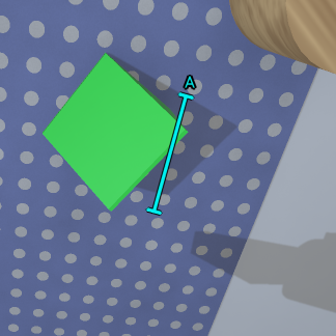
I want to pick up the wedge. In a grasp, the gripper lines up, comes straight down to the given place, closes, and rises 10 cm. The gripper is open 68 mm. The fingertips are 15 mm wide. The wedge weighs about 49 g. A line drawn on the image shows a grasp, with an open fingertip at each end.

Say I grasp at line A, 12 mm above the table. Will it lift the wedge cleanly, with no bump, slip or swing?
No
